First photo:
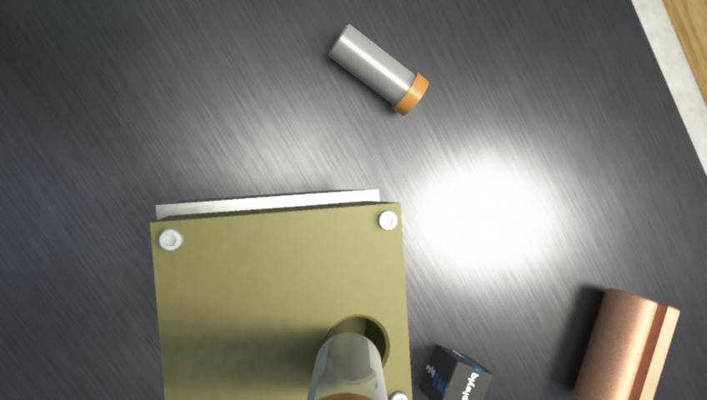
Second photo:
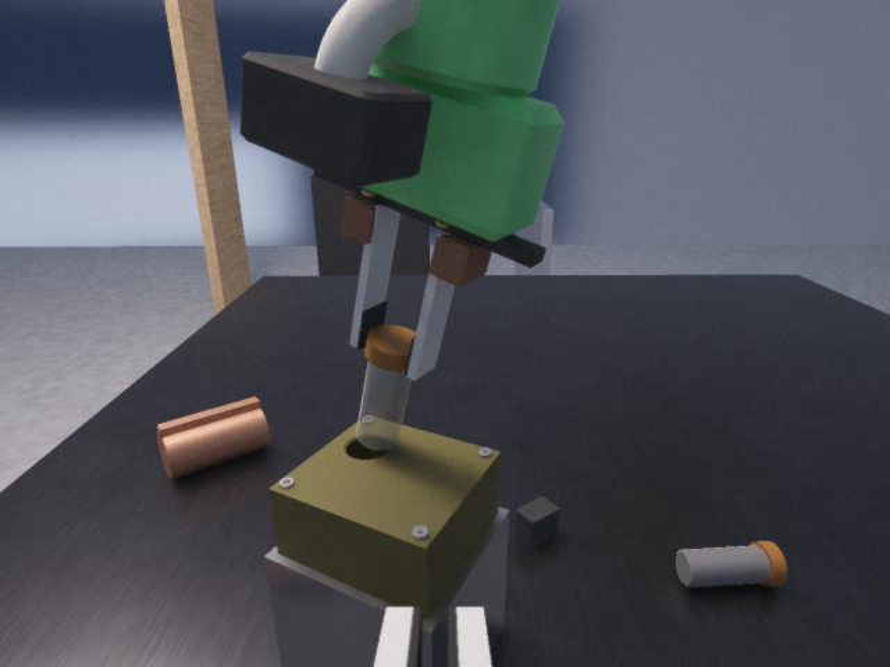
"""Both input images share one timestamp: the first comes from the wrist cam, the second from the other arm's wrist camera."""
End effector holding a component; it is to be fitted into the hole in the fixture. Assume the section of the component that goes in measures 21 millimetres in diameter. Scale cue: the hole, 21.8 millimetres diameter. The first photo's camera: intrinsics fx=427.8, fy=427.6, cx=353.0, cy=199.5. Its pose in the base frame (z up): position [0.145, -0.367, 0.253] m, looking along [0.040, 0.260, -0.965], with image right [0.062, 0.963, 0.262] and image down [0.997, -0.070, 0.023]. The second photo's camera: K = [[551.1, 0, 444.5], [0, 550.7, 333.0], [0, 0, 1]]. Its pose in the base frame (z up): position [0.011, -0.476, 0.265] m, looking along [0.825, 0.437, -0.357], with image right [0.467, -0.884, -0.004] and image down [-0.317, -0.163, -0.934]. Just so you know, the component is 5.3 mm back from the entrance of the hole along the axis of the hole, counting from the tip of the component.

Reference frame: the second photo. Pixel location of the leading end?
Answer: (377, 437)
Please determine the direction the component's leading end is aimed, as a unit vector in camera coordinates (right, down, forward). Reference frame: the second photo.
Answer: [-0.21, 0.85, 0.49]
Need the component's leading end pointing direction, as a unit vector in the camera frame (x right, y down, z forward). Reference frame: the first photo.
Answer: [0.00, 0.00, 1.00]
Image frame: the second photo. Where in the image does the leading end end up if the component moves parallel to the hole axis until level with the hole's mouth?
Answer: (377, 446)
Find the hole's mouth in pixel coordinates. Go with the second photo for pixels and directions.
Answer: (368, 446)
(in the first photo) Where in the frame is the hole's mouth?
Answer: (356, 349)
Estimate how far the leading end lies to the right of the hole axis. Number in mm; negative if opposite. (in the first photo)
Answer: -4.1
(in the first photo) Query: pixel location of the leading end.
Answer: (348, 364)
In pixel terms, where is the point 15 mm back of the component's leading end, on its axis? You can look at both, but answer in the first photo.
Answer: (347, 384)
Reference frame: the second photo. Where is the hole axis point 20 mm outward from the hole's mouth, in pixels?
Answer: (366, 410)
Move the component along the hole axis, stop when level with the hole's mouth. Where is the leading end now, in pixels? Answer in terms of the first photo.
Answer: (344, 357)
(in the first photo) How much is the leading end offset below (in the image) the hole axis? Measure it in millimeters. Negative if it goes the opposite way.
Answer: +2.3
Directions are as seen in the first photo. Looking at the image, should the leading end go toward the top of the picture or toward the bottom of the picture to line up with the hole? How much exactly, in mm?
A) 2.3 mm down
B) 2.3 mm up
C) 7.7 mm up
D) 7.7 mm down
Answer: B
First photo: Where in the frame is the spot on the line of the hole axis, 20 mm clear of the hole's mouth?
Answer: (374, 374)
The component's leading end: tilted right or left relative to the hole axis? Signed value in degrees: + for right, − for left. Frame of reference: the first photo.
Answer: +15
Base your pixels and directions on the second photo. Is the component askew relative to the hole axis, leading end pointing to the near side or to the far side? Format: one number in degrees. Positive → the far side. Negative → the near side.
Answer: +11
